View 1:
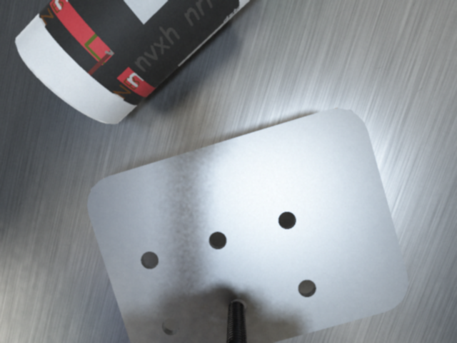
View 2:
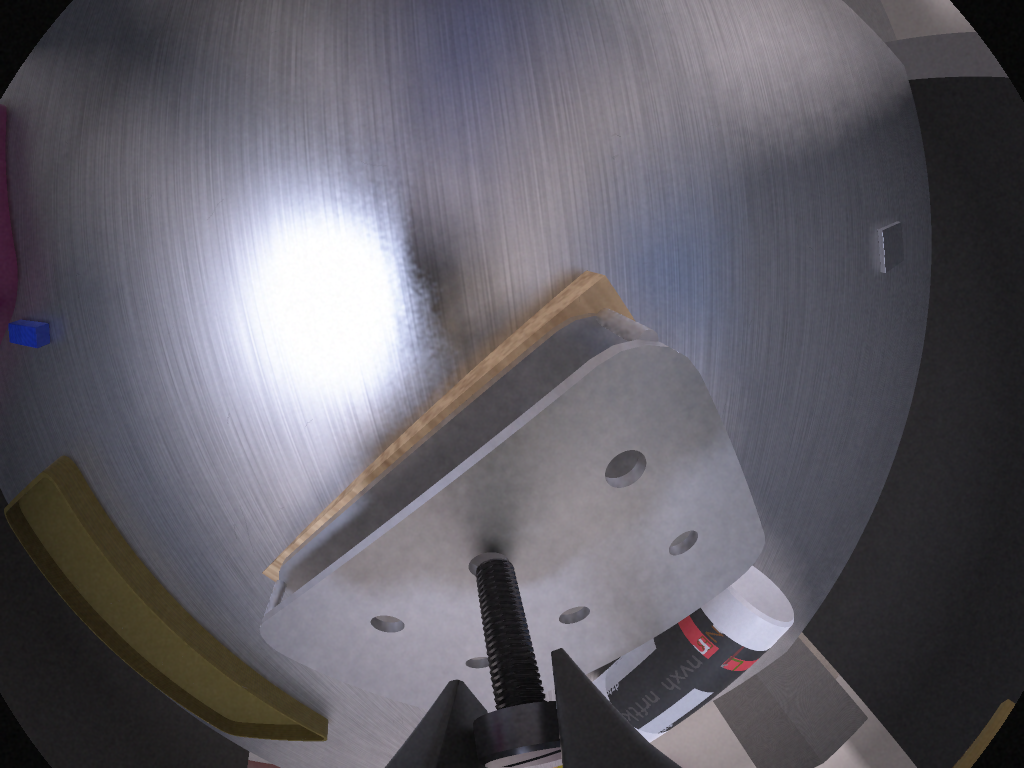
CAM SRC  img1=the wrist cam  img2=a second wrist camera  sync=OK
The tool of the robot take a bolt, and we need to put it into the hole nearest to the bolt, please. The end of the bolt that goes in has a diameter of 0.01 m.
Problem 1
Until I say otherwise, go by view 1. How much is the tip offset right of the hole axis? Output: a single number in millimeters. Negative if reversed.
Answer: -1.1
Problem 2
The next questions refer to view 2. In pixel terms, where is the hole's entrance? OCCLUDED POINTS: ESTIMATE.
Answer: [489, 565]
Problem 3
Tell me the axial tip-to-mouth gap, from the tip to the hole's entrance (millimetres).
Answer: 1.6 mm
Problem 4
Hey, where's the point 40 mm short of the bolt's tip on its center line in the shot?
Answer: [524, 719]
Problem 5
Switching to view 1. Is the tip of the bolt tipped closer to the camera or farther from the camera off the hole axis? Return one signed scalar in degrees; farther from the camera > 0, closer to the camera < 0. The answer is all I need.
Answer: 0
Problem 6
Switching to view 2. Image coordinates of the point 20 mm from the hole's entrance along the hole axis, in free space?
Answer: [499, 631]
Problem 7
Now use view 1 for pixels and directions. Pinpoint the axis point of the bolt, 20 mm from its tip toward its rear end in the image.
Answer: [236, 333]
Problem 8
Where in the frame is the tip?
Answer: [236, 308]
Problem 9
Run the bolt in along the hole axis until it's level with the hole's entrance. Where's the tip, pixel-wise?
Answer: [236, 306]
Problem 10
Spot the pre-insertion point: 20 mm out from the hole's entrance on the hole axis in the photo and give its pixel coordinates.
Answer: [239, 332]
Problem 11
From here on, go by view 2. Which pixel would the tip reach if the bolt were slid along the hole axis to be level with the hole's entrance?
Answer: [493, 565]
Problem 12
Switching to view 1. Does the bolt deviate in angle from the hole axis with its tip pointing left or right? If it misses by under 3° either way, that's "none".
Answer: none
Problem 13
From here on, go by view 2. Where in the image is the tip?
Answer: [494, 570]
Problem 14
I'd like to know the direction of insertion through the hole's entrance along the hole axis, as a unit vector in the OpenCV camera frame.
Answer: [-0.16, -0.40, 0.90]
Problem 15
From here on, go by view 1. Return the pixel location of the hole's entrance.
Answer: [238, 307]
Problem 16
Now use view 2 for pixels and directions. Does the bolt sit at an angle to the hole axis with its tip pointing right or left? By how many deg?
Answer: 0°
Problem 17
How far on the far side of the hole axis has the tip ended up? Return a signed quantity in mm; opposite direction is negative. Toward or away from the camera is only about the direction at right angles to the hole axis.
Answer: 0.1
